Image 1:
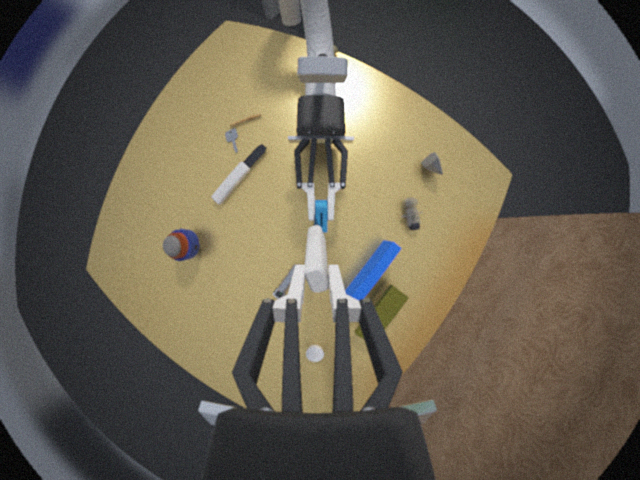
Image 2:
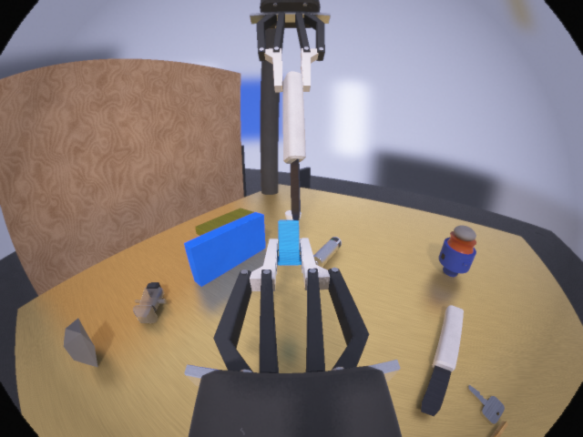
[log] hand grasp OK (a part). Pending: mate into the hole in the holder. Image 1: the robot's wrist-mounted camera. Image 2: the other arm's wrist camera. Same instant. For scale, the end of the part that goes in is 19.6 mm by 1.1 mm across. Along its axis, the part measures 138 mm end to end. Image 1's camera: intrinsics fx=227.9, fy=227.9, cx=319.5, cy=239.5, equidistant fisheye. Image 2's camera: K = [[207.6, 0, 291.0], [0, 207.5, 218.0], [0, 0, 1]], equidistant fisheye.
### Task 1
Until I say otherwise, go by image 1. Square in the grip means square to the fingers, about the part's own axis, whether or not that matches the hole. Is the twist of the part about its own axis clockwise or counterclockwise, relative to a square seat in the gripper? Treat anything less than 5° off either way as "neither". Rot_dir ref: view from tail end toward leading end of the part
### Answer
Counterclockwise
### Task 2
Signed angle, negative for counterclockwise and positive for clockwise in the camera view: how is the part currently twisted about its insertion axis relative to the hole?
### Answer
-18.5°
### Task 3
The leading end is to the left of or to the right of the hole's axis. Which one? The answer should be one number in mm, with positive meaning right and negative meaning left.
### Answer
-6
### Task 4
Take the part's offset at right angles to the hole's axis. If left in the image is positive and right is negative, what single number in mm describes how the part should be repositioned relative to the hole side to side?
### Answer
-6 mm
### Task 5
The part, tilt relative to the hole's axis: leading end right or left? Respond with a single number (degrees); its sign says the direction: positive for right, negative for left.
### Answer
0.0
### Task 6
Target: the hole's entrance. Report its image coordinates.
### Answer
[321, 220]
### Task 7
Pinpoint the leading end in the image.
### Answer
[316, 220]
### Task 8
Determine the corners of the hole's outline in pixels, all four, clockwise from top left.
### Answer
[320, 212], [322, 212], [322, 228], [320, 228]
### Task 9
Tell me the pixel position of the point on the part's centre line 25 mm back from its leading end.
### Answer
[316, 227]
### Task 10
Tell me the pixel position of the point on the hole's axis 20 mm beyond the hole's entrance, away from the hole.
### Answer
[321, 225]
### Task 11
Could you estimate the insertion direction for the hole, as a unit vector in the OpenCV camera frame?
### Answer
[-0.01, -0.41, 0.91]
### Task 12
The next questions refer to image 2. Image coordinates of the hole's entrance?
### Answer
[288, 220]
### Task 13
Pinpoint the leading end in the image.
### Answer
[295, 220]
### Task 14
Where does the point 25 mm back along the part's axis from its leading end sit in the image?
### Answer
[295, 190]
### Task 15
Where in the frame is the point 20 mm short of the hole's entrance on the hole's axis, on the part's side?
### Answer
[287, 196]
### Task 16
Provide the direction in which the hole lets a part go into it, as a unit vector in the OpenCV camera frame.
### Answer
[0.02, 1.00, 0.03]
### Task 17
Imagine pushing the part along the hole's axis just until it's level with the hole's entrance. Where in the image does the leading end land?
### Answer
[295, 220]
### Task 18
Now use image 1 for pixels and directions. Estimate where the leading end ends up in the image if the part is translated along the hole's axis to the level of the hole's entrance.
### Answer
[316, 220]
